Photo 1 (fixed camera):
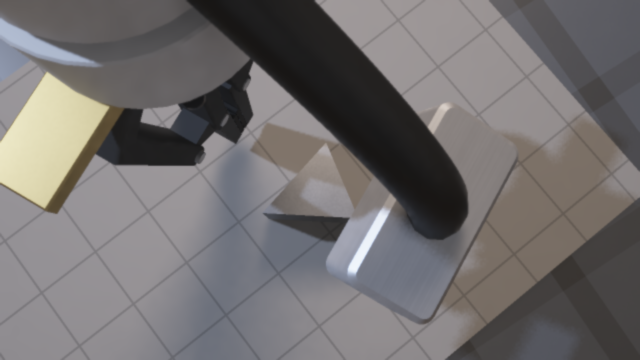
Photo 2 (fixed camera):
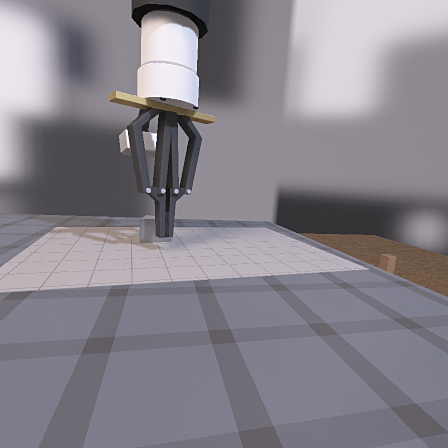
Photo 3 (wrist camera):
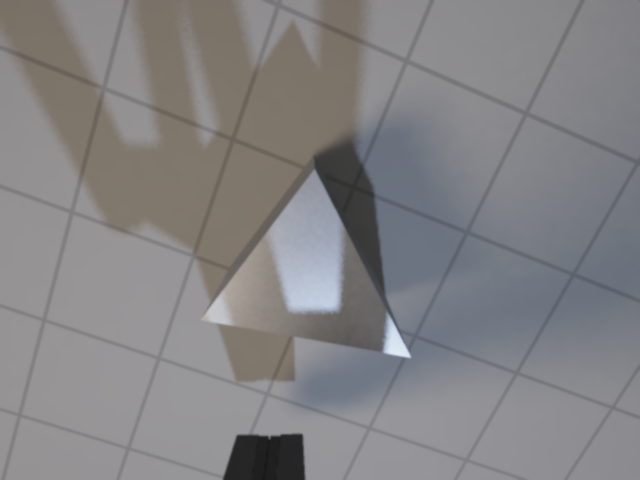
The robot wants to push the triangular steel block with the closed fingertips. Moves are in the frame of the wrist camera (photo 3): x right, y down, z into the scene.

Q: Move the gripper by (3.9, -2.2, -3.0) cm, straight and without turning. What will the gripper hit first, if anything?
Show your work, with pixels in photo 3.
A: Path of the gripper's tip: (270, 453) to (496, 401)
Height above the table: 1.5 cm to 3.8 cm
Nothing is in the way.
Answer: Nothing
